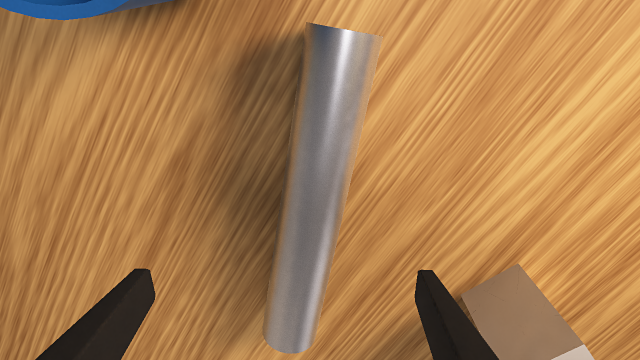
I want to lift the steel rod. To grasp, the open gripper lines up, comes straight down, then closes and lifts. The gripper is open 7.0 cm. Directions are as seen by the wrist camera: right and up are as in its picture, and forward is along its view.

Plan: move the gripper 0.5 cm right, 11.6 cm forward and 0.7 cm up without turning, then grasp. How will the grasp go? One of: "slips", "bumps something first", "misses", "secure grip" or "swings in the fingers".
slips

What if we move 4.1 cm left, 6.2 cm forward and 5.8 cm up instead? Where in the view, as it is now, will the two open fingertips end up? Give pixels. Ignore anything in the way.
[124, 110] and [284, 110]

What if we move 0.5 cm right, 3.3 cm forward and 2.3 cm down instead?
[208, 322] and [404, 323]

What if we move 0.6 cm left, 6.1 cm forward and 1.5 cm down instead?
[203, 277] and [364, 278]

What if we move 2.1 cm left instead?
[74, 282] and [337, 283]

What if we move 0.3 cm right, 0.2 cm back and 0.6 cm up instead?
[162, 262] and [430, 263]
